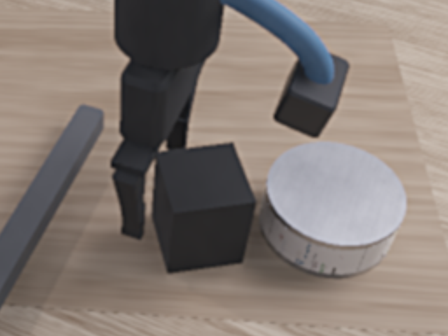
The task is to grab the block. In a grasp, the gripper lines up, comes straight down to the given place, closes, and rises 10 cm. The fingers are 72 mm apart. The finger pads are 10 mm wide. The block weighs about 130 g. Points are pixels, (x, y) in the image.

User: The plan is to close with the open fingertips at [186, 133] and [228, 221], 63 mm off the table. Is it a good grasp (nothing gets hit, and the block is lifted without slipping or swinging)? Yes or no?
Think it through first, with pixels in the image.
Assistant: Way in: clear.
Between the pads: nothing. They close 2 mm short of it.
Answer: No
